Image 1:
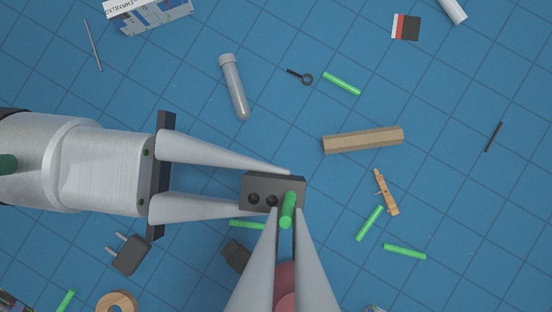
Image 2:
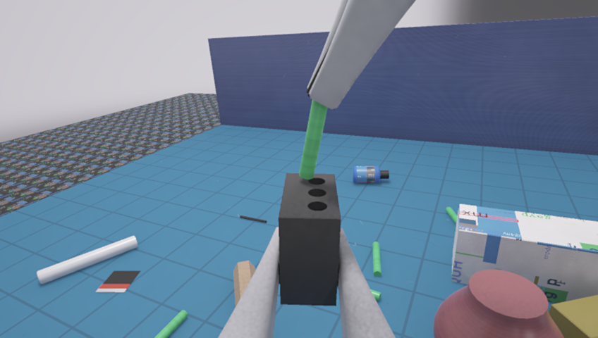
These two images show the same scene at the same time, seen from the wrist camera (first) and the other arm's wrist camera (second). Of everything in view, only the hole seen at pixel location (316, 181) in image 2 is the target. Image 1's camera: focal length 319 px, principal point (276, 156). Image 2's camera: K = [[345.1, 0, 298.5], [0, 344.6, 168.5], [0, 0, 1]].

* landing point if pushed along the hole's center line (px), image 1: (290, 195)
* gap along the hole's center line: 0.0023 m
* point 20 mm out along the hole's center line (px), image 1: (290, 209)
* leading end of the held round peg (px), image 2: (306, 176)
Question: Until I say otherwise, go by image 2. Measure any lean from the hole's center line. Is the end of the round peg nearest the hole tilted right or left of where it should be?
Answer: left
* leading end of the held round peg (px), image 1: (290, 195)
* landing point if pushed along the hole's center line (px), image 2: (306, 181)
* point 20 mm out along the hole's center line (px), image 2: (317, 137)
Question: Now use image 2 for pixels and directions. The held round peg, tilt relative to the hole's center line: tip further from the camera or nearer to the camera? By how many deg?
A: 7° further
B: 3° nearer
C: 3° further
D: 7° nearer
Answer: C
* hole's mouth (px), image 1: (290, 202)
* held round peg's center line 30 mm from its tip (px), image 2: (318, 110)
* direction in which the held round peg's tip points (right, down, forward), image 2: [-0.16, 0.89, 0.43]
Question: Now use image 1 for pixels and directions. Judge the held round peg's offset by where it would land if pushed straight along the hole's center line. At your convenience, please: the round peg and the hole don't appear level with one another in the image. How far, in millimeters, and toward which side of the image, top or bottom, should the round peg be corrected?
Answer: Toward the bottom, 4.7 mm
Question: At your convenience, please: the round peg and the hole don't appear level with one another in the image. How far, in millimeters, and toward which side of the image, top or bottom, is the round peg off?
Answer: Toward the top, 4.7 mm
